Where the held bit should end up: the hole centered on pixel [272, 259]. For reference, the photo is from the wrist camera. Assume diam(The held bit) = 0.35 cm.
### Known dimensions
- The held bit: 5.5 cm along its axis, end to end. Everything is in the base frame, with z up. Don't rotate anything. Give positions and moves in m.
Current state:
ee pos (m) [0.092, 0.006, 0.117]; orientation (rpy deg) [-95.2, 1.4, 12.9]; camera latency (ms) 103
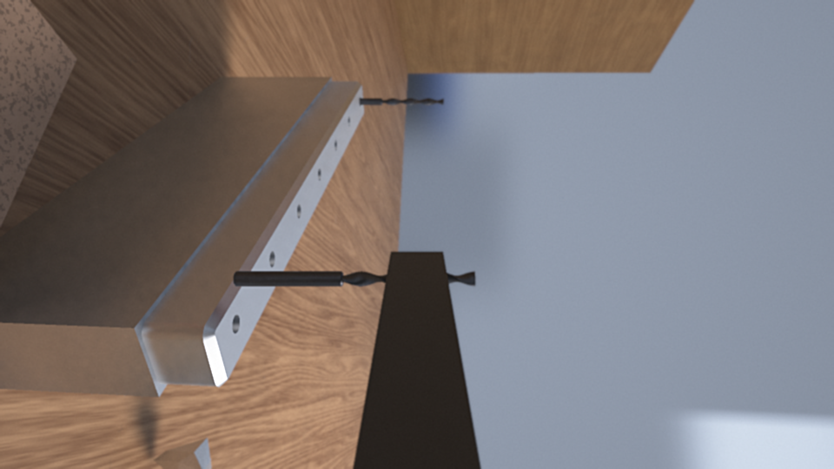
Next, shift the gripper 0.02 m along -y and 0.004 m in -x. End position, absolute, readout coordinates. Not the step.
[0.088, -0.014, 0.117]
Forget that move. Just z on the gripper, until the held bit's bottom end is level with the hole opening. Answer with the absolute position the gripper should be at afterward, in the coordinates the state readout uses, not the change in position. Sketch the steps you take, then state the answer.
Now at [0.092, 0.006, 0.117]
Move by [0.000, 0.000, -0.002]
x: 0.092 + 0.000 = 0.092
y: 0.006 + 0.000 = 0.006
z: 0.117 - 0.002 = 0.115
Answer: [0.092, 0.006, 0.115]
